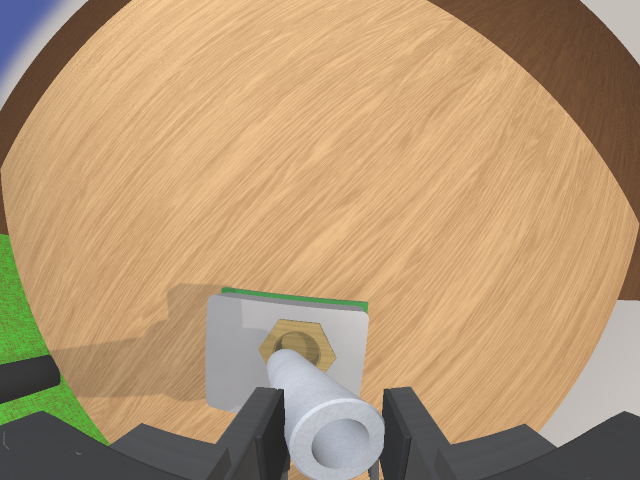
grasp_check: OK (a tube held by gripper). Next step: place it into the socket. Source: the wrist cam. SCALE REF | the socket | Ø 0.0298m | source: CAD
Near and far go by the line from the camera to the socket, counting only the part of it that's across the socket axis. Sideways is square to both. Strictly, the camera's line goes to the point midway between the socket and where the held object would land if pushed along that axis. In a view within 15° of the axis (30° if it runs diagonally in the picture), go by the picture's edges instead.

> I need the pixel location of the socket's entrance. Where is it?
(296, 354)
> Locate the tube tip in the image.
(286, 367)
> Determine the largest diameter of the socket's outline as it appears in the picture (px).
45 px
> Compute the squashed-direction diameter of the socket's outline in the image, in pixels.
41 px
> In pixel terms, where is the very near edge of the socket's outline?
(305, 335)
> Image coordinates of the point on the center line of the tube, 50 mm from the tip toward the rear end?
(299, 386)
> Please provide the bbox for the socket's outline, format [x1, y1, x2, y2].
[274, 333, 318, 374]
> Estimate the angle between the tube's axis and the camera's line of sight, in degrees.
12°
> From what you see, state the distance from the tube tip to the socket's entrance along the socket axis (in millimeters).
11.8 mm
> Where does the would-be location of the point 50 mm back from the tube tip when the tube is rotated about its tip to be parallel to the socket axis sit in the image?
(267, 402)
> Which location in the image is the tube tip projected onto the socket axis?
(294, 360)
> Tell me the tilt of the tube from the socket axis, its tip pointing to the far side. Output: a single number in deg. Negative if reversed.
16
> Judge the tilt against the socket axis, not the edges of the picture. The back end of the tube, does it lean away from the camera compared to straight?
No
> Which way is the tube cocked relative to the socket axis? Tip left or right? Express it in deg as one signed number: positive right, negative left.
-11
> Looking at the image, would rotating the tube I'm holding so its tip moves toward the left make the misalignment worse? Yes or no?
Yes
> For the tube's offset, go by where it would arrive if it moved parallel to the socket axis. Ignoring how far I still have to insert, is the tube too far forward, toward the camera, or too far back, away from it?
It's too far back.
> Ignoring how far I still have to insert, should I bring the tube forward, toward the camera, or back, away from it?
I should bring it forward.
